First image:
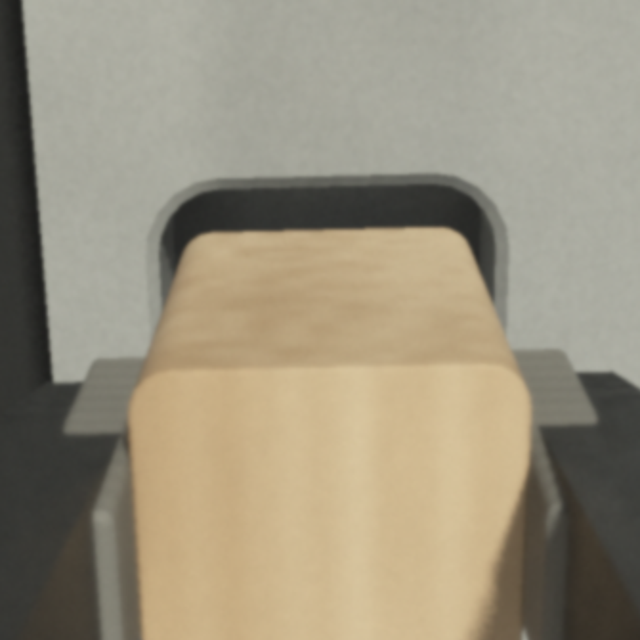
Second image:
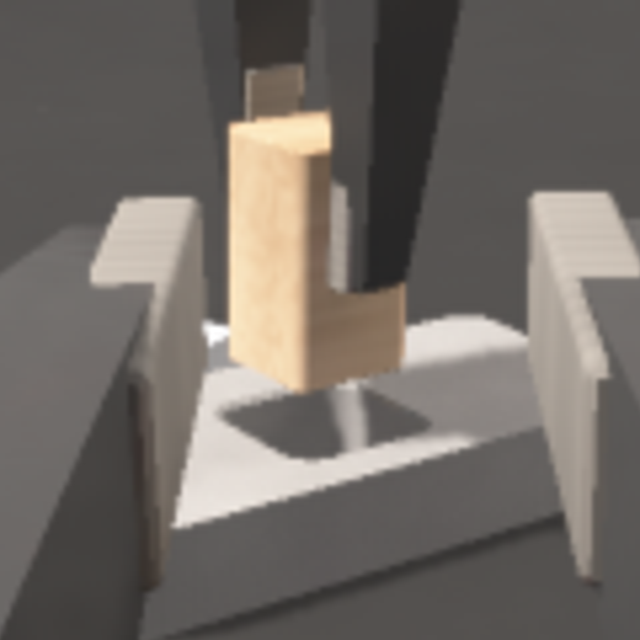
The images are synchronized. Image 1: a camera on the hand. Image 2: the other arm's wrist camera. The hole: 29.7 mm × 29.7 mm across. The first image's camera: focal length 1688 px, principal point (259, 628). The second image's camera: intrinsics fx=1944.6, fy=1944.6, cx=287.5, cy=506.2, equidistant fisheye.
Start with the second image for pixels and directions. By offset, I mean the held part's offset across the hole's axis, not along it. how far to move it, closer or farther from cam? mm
farther, 1 mm
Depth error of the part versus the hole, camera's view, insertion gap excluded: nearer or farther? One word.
nearer
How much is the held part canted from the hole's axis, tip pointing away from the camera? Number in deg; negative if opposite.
0
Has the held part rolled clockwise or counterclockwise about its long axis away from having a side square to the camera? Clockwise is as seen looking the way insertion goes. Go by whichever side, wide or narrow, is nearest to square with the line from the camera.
counterclockwise
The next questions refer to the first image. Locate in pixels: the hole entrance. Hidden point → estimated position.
(327, 357)
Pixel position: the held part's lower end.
(327, 373)
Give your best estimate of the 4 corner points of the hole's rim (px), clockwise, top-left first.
(154, 192), (498, 184), (489, 510), (171, 515)
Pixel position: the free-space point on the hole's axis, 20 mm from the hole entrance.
(329, 424)
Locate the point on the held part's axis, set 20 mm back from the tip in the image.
(328, 447)
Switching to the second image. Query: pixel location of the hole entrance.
(322, 417)
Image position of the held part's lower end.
(316, 360)
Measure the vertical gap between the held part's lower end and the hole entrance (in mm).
11 mm
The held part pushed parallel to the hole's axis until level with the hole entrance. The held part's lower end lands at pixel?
(315, 419)
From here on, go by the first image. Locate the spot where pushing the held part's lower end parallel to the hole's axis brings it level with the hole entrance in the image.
(326, 339)
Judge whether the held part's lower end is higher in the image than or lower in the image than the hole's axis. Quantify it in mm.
higher, 2 mm
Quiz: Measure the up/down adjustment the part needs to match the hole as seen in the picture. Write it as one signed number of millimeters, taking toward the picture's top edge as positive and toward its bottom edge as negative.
-2 mm
